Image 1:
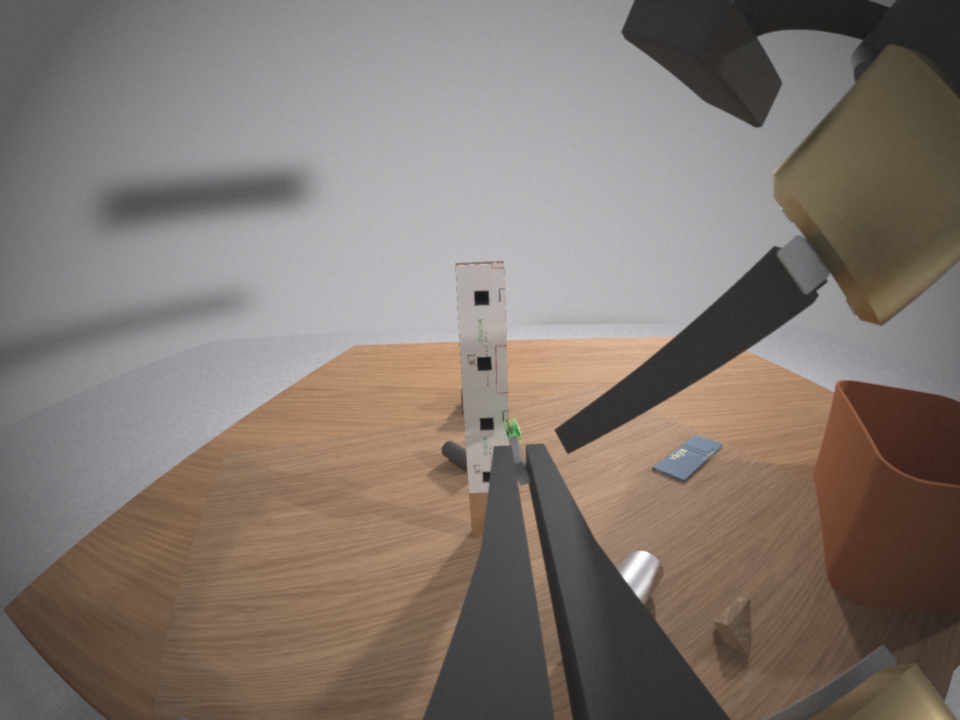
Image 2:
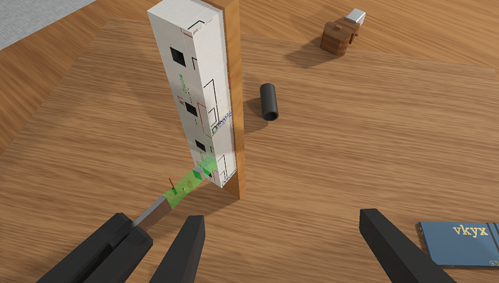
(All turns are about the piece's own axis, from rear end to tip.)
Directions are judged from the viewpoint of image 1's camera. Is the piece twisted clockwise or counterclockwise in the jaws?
counterclockwise
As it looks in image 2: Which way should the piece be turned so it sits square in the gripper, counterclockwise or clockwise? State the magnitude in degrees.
20 degrees clockwise
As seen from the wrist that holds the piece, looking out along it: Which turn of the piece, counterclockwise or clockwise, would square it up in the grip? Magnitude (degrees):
20 degrees clockwise
